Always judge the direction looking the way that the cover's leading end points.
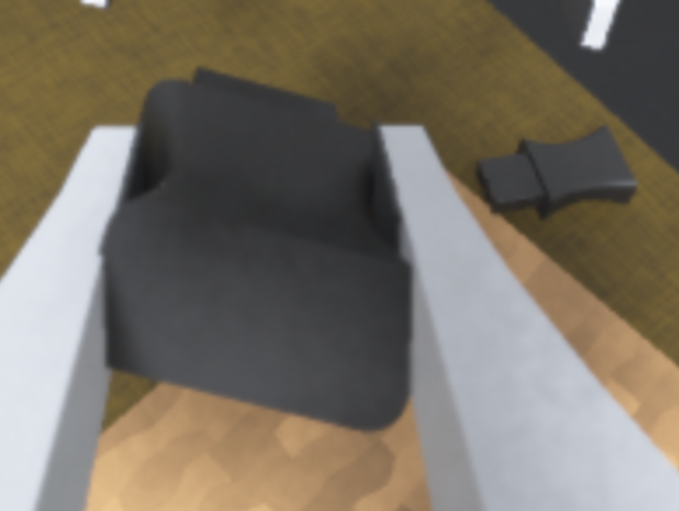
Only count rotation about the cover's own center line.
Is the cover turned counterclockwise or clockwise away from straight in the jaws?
Clockwise
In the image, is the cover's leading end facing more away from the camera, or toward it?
Away
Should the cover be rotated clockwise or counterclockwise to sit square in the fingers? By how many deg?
Counterclockwise, 16°
